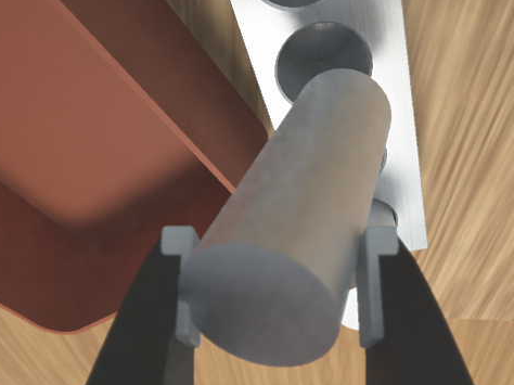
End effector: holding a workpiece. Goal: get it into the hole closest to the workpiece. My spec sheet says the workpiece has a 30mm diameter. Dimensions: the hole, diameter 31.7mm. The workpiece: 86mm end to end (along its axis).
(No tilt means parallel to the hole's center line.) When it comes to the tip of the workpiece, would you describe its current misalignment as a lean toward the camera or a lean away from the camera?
Away
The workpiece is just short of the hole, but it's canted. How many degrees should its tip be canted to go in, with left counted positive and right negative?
+14°
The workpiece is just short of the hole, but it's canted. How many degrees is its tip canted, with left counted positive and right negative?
-14°
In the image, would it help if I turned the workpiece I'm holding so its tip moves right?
No
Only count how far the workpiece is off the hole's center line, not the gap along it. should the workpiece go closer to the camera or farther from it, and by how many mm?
closer to the camera, 4 mm
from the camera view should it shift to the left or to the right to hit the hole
to the left
